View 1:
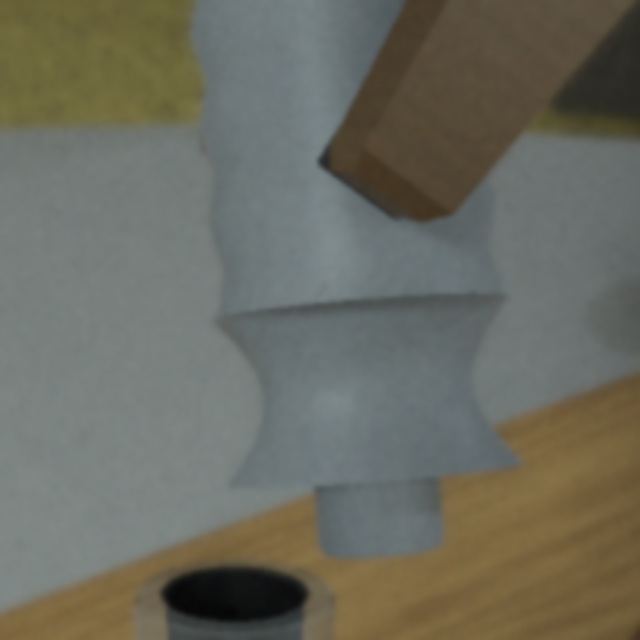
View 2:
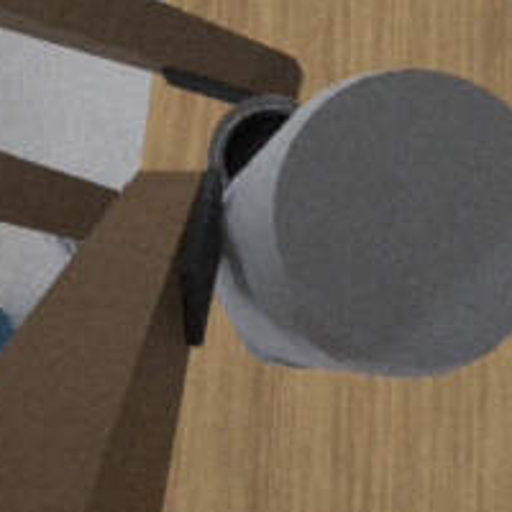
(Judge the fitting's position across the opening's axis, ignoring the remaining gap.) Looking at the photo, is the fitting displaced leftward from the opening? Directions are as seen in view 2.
No

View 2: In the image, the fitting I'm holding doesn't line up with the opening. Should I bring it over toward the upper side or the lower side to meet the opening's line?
upper

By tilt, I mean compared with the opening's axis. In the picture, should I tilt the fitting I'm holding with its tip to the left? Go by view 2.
No

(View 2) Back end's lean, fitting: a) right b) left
a

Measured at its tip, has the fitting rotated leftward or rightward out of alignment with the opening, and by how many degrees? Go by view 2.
Leftward, 14°
